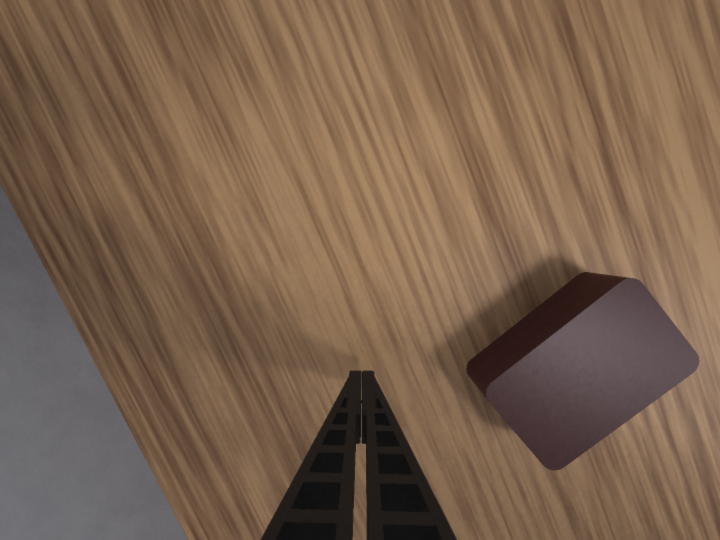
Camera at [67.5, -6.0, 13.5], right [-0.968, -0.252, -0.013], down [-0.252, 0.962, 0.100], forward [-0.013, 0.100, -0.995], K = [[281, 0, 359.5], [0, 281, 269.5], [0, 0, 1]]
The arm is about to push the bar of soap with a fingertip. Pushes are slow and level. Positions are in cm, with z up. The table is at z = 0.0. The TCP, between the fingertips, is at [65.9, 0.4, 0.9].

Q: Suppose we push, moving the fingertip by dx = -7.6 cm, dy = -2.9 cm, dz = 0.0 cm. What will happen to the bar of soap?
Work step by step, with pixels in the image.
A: The push goes from [361, 381] to [537, 364].
In the image, it goes mostly right.
The center of mass is at [571, 365]. Projected to the push's height, it's at [567, 363].
The push's line passes through the center of mass.
Pushing right, through the center of mass, slides it with almost no turn.
Answer: It slides along with almost no turn.
